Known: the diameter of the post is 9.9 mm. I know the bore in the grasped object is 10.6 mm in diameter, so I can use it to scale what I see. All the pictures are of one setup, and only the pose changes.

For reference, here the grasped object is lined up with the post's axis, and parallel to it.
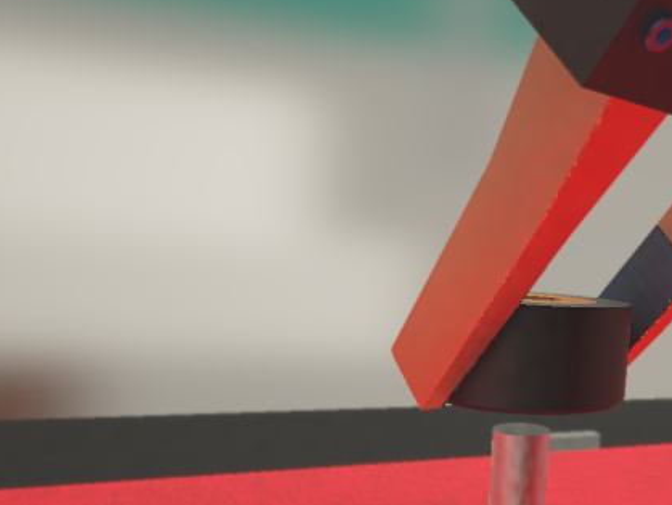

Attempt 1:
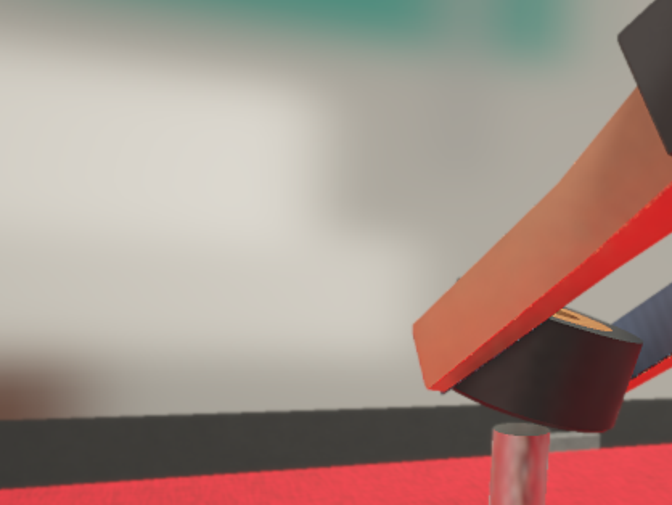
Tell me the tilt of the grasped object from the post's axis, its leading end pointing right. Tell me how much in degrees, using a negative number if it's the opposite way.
-15
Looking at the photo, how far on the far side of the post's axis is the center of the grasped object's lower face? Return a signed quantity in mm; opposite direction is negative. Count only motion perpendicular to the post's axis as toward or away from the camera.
5.9
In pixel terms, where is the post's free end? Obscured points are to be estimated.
(521, 429)

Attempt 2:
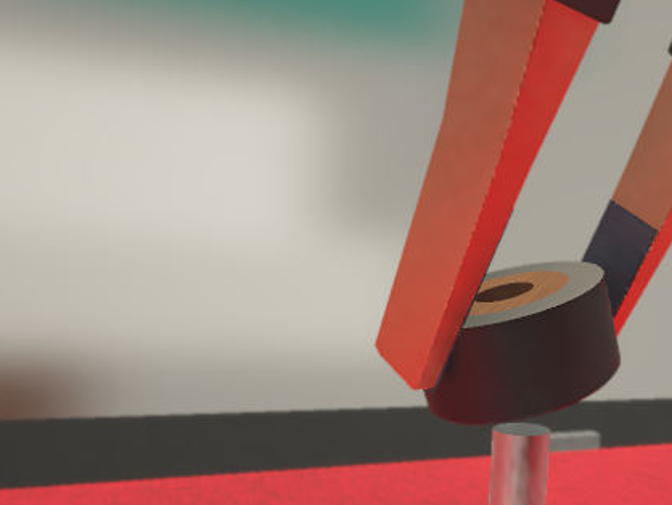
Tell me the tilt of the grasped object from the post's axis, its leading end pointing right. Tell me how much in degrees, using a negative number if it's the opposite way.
16
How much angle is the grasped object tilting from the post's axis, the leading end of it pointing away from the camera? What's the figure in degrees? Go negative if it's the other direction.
12
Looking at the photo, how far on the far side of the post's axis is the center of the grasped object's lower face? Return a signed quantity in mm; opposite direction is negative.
4.0
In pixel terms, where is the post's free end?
(521, 429)

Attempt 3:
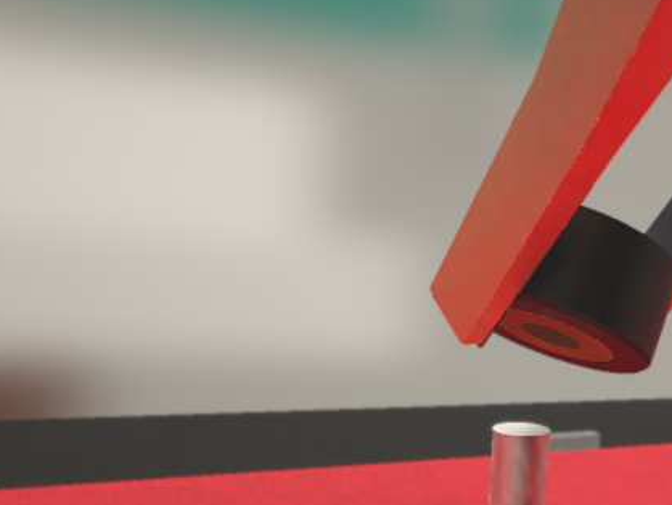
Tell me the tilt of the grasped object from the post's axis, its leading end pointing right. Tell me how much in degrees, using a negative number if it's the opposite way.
-17
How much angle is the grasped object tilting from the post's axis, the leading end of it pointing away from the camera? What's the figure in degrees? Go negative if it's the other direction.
-20
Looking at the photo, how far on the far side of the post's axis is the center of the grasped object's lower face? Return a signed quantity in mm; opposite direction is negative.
-3.6
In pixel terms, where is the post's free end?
(521, 429)

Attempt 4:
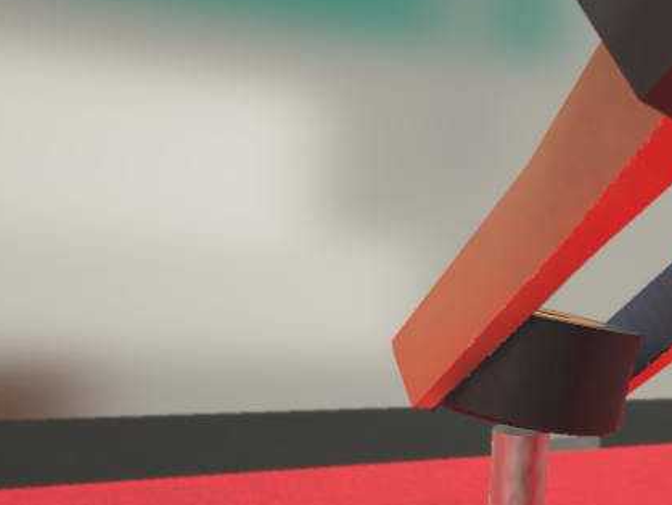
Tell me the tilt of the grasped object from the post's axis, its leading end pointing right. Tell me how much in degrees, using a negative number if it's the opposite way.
-9
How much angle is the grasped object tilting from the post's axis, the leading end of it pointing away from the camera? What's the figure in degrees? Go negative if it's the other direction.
-2
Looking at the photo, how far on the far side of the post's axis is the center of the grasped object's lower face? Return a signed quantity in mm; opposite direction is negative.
-3.6
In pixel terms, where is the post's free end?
(521, 429)

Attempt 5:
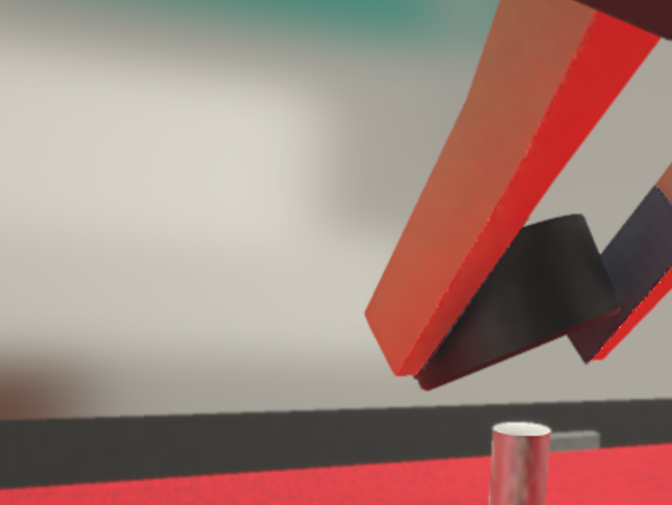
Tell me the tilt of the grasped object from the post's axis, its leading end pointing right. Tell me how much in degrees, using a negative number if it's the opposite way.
26
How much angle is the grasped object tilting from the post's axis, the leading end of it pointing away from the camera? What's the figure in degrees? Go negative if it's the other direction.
-7
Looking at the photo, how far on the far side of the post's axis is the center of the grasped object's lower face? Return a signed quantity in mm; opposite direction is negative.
-6.7
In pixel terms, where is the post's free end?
(521, 429)

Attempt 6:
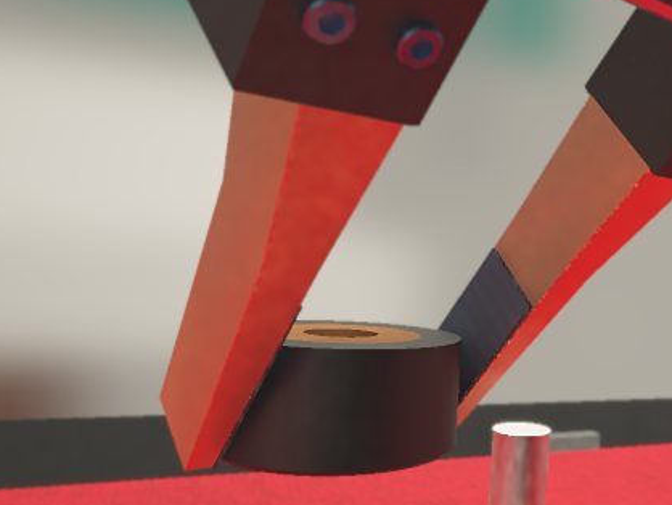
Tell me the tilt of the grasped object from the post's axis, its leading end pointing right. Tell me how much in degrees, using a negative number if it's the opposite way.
0
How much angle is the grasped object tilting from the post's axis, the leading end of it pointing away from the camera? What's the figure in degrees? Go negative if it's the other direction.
0
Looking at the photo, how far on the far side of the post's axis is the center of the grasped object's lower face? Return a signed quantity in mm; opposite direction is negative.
-13.4
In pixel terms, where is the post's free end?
(521, 429)
